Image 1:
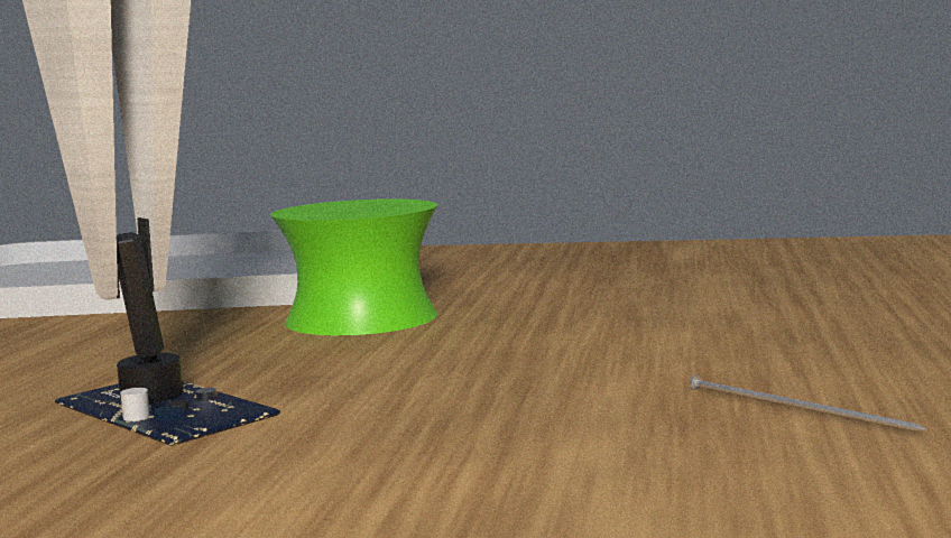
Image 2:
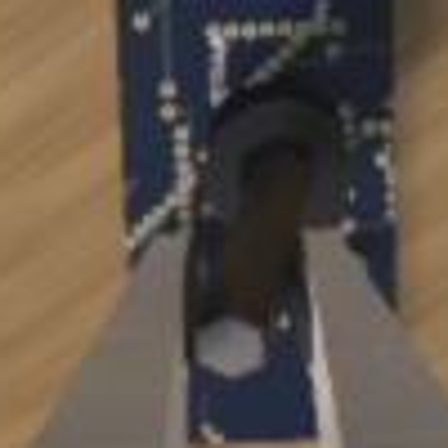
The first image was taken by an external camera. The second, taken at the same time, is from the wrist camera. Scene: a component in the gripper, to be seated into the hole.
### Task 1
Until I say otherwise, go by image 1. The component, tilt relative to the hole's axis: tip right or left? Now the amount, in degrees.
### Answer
Right, 6 deg
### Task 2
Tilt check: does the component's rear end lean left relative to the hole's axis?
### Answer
Yes
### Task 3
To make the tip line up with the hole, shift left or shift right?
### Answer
Left
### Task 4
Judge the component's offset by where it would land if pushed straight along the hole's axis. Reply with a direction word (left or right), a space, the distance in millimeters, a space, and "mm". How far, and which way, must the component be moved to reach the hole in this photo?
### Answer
left 0.8 mm
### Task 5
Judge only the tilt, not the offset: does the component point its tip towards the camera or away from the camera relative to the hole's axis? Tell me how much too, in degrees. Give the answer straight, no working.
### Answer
Away, 12 deg
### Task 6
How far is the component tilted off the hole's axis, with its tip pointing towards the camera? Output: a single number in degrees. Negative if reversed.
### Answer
-12
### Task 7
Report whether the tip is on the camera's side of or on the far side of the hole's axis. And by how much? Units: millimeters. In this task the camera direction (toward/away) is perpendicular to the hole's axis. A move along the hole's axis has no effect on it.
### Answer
Far side, 0.3 mm
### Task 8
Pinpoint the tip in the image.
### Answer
(150,352)
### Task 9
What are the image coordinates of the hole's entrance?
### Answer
(148,359)
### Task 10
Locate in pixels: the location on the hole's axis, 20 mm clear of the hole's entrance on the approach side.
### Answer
(142,298)
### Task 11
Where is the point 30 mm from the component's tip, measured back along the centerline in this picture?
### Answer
(131,266)
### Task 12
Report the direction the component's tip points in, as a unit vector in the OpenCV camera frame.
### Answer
[0.08, 0.92, 0.39]
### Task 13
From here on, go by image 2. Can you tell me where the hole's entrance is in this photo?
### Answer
(279,173)
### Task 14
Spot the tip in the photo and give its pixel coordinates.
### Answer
(286,179)
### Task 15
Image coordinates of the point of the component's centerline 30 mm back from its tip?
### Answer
(245,299)
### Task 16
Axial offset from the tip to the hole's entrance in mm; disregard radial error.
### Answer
2.2 mm
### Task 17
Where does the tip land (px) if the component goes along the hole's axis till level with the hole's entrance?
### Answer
(286,174)
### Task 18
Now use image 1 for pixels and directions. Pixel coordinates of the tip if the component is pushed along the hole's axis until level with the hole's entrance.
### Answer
(151,359)
